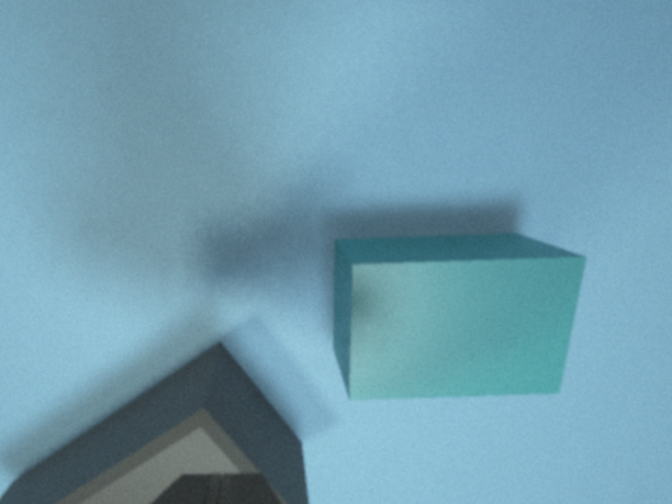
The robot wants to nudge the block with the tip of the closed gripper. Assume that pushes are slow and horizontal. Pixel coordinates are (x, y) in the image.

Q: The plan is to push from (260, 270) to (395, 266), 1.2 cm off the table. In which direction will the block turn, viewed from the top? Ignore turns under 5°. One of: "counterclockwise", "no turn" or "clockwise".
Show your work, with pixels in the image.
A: In the image, it goes mostly right.
The center of mass is at (438, 310). Projected to the push's height, it's at (431, 304).
The push's line passes above the center of mass.
Pushing right, above the center of mass, turns it clockwise.
Answer: clockwise
